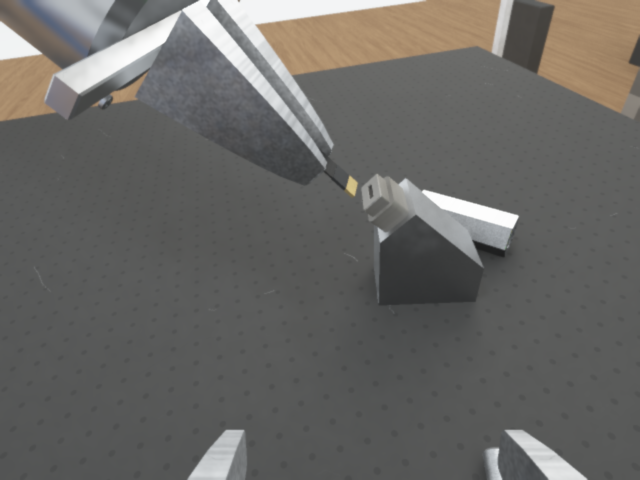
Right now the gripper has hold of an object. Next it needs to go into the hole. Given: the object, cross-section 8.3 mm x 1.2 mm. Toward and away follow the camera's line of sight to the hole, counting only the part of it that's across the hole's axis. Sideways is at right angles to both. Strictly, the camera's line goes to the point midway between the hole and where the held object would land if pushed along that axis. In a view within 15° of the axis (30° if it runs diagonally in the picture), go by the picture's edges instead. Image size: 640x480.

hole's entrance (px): (370, 191)
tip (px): (354, 190)
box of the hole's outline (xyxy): [367, 183, 372, 199]
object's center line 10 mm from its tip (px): (334, 171)
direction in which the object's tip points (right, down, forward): [0.73, 0.59, 0.33]
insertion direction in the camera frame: [0.76, 0.50, 0.41]
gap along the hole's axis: 14 mm
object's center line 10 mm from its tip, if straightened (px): (333, 173)
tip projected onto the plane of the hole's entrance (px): (382, 211)
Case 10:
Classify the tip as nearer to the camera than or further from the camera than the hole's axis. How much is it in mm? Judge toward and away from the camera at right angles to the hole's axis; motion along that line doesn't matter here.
nearer, 18 mm
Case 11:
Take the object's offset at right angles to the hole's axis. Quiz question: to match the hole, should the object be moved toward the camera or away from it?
Away from it
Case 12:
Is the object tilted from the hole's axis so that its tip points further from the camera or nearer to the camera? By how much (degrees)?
nearer, 6 degrees
